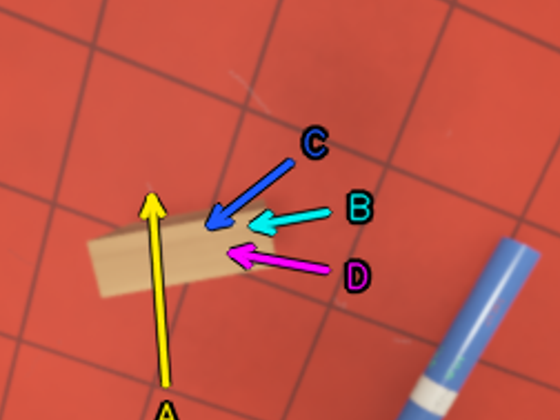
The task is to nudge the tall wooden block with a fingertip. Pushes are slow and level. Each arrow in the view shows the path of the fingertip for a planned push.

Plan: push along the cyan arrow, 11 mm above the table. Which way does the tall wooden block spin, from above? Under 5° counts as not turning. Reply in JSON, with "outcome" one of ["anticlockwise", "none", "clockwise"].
{"outcome": "none"}
